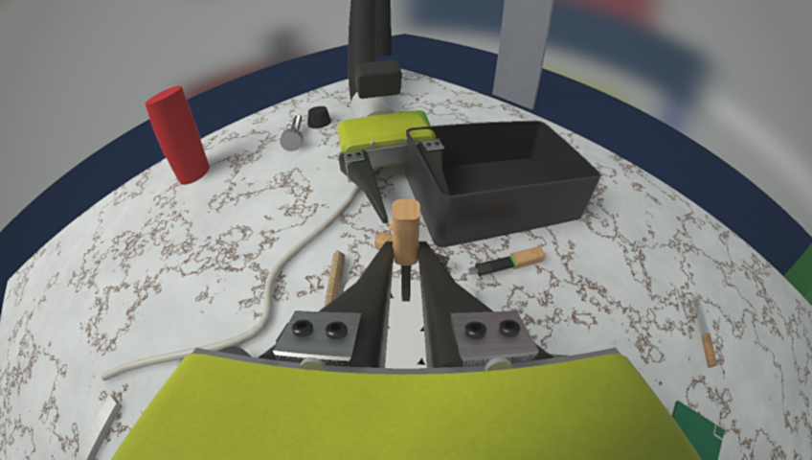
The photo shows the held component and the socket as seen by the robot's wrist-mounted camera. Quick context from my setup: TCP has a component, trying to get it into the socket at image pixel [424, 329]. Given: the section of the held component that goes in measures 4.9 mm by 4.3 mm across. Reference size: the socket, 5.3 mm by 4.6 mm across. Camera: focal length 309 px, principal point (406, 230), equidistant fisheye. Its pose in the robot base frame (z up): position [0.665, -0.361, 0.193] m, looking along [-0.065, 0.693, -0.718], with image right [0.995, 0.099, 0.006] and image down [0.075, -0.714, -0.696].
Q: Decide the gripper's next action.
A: Turn the component 6° clockwise, as seen from its top. Shift the component 12.1 mm right. Then guide it straight in.

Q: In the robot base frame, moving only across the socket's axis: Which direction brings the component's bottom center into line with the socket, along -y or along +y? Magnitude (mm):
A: -y, 0.1 mm

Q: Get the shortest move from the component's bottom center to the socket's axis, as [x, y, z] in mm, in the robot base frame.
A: [12.1, -0.1, 0.0]

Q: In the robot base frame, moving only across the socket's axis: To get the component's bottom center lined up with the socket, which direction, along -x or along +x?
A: +x

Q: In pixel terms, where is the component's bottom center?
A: (405, 299)

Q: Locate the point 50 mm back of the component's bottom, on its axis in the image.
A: (405, 238)

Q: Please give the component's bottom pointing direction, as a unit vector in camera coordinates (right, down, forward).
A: [0.00, 0.71, 0.71]

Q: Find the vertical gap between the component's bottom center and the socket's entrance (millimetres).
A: 35.3 mm

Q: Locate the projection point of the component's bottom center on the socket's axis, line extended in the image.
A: (427, 301)

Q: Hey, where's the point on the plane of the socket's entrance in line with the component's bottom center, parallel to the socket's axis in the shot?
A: (405, 327)

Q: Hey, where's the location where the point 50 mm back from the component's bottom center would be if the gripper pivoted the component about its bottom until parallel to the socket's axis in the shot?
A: (406, 239)
